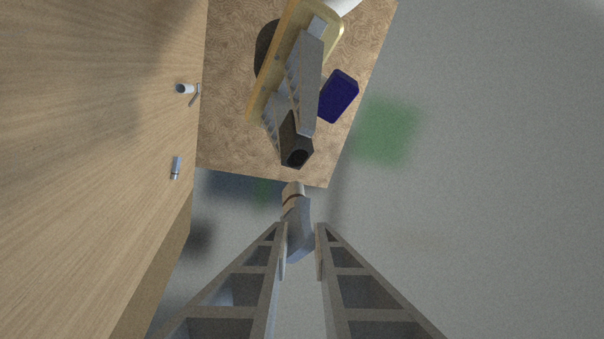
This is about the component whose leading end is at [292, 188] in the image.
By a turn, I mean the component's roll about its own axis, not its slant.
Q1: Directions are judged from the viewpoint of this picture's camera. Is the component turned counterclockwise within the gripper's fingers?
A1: no
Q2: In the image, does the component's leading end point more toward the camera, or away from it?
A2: away
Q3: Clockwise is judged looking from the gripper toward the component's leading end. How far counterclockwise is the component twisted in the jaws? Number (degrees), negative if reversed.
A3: -28
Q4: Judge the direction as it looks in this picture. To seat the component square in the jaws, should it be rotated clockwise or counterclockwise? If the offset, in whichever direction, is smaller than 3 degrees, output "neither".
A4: counterclockwise
